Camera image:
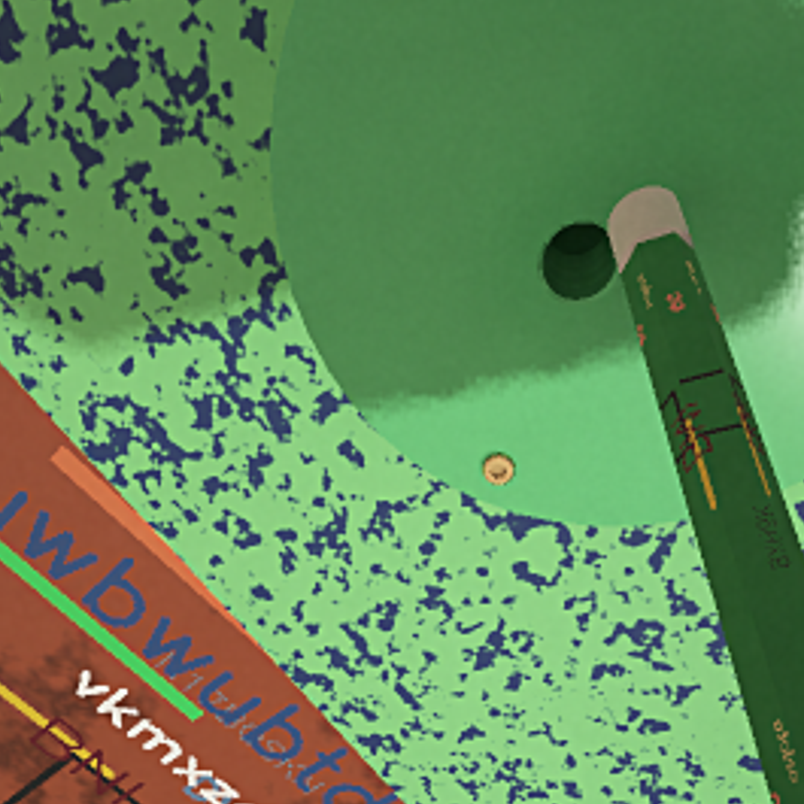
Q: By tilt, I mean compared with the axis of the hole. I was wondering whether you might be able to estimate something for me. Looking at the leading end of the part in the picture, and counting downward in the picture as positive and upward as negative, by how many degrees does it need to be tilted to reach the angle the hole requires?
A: +23°
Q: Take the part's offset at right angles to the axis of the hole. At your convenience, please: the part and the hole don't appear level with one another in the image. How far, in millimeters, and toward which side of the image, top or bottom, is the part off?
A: Toward the top, 8.1 mm
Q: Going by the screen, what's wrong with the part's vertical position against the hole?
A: It's high
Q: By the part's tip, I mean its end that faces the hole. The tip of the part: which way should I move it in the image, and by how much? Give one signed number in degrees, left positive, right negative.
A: -12°
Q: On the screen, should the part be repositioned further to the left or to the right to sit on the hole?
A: It should be repositioned further to the left.
